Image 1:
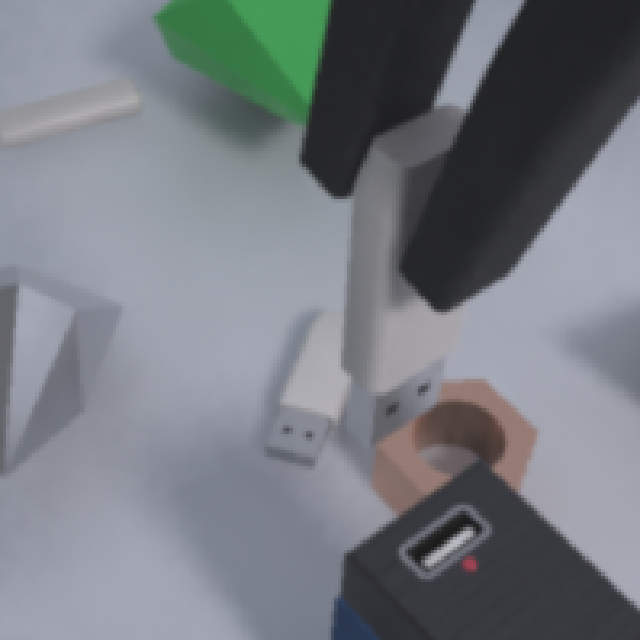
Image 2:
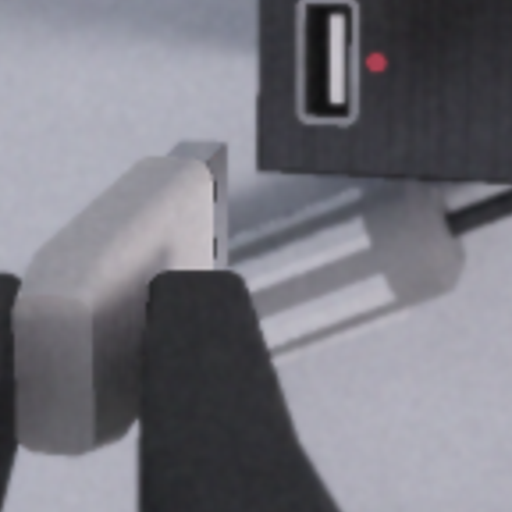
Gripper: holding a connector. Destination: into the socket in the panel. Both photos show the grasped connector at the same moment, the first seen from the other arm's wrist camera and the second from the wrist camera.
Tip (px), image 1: (391, 415)
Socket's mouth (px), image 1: (445, 541)
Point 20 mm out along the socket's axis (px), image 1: (464, 463)
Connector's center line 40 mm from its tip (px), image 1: (424, 173)
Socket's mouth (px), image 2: (327, 60)
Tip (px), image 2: (204, 202)
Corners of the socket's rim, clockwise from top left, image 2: (305, 2), (351, 3), (350, 117), (304, 115)
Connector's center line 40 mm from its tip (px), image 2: (75, 349)
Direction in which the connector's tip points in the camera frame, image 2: [0.20, -0.17, 0.97]
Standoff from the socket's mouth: 30.4 mm
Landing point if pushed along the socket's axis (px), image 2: (267, 132)
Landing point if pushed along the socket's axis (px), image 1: (374, 540)
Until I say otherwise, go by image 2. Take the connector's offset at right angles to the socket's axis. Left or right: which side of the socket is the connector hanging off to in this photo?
left
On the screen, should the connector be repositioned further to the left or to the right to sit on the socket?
It should be repositioned further to the right.
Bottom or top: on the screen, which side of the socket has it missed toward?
bottom
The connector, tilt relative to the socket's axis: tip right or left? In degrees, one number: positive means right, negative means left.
-0.3
